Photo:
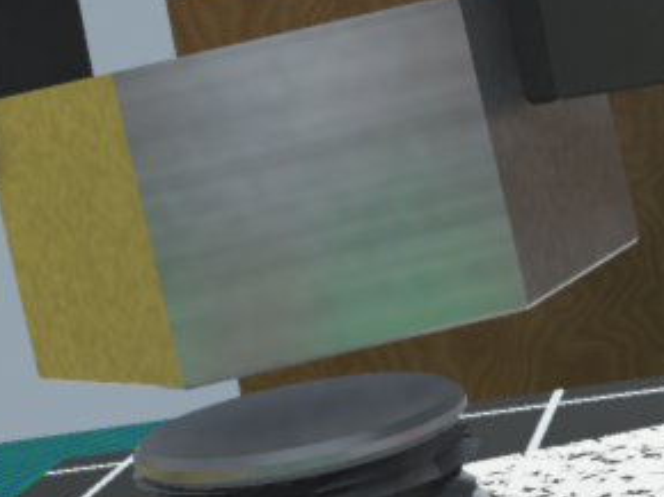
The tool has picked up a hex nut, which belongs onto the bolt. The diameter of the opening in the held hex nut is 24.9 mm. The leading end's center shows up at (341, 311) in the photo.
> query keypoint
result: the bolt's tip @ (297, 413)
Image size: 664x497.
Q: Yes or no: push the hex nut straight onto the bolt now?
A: No. Tilt the hex nut's tail end 2 degrees right, pivoting on its leading end. Move the hex nut 0.44 cm left and 0.78 cm to the near side. Then slide it straight on.

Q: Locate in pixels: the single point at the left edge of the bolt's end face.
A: (140, 443)

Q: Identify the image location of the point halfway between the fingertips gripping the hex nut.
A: (297, 133)

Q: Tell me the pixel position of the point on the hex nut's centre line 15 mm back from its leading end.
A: (295, 107)

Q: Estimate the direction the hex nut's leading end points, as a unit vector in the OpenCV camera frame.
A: [0.22, 0.97, 0.01]

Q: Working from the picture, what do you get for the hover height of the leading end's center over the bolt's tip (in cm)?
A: 0.51

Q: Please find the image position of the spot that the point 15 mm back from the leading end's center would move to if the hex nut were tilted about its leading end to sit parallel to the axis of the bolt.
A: (303, 106)

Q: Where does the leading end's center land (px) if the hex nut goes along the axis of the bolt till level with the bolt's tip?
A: (354, 380)
